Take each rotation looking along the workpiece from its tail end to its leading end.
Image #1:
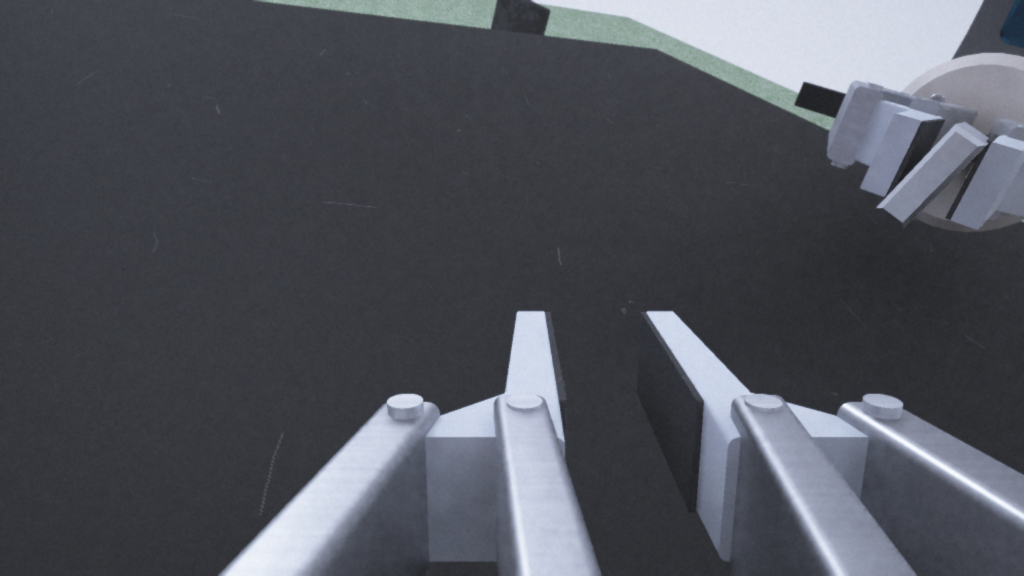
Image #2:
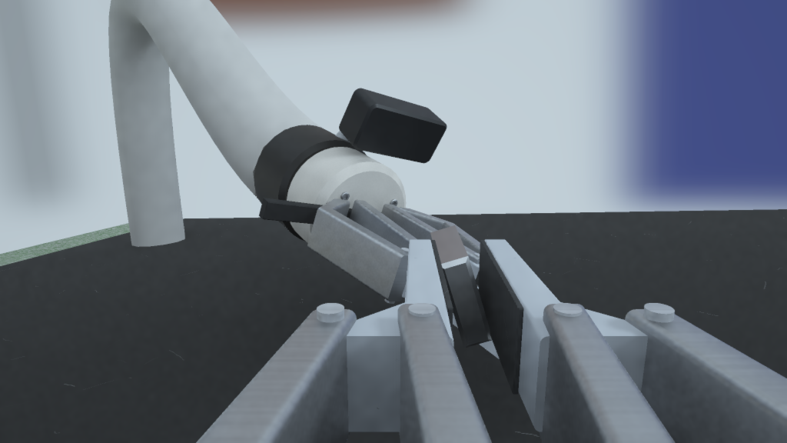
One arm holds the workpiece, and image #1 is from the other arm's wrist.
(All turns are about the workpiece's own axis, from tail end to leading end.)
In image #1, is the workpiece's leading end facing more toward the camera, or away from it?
toward
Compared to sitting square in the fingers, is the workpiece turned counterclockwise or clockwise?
counterclockwise
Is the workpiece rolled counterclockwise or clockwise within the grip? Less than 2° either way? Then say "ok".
counterclockwise
